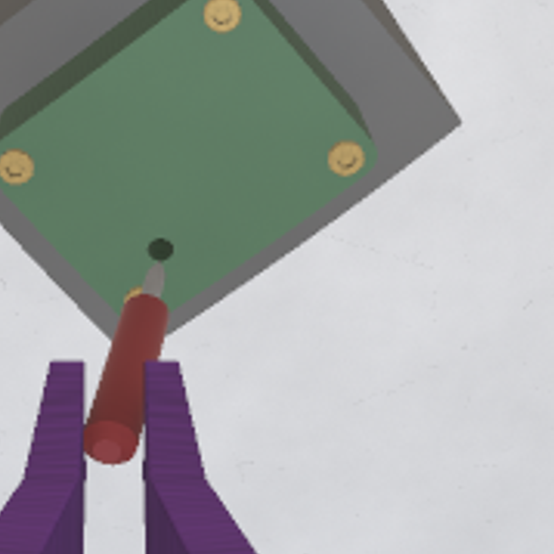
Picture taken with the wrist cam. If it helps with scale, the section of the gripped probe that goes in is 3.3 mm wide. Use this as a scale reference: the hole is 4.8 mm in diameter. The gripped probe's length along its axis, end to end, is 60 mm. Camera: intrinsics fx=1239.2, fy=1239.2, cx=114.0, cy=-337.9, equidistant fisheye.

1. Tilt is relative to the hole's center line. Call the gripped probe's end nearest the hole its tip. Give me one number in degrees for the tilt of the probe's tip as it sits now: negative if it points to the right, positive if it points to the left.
-6.3°
